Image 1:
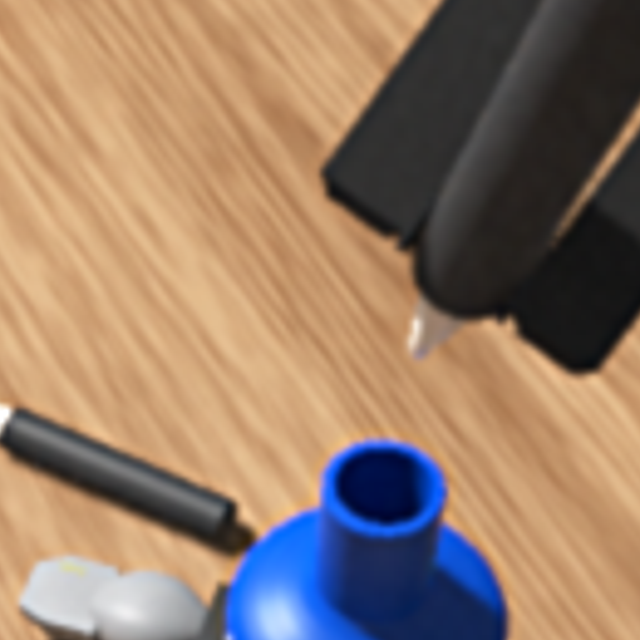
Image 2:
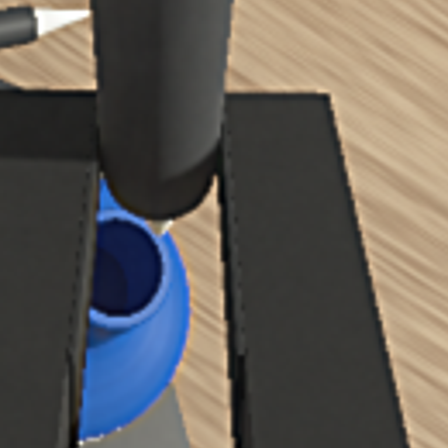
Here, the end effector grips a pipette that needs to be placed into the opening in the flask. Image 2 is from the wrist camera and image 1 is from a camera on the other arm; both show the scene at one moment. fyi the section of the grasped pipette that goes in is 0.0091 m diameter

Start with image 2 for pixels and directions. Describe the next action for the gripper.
Swing the pipette's tail end 16 degrees right and 8 degrees down in the image, pivoting on its tip. Move the pipette 1.9 mm right. Then push it straight in.
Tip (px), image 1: (418, 351)
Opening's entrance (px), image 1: (384, 485)
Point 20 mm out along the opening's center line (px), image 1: (397, 381)
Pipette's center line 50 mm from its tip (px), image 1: (558, 112)
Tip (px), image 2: (158, 228)
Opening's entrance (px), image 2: (117, 266)
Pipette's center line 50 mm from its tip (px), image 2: (161, 31)
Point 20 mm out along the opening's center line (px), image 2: (159, 236)
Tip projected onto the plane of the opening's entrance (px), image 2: (104, 268)
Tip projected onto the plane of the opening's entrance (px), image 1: (399, 490)
